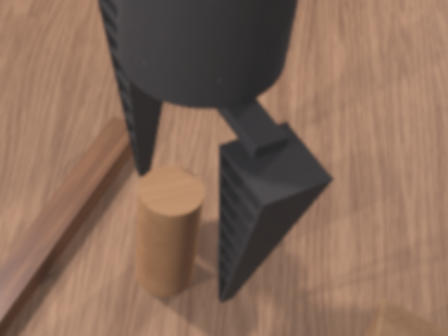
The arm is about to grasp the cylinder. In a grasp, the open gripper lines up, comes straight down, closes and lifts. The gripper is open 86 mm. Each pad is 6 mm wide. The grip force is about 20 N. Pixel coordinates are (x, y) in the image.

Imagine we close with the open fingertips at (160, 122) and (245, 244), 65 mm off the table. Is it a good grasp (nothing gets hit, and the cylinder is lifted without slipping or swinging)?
No
